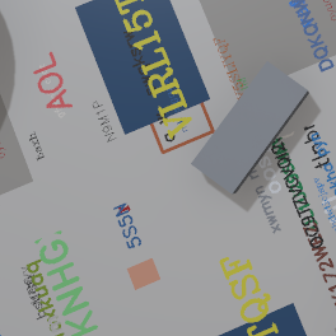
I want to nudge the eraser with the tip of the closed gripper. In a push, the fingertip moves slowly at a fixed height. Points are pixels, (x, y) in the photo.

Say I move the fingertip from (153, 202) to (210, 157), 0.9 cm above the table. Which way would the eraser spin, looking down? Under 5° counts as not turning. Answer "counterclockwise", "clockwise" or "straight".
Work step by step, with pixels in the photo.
In the photo, it goes mostly right.
The center of mass is at (251, 127).
The push's line passes through the center of mass.
Pushing right, through the center of mass, slides it with almost no turn.
Answer: straight
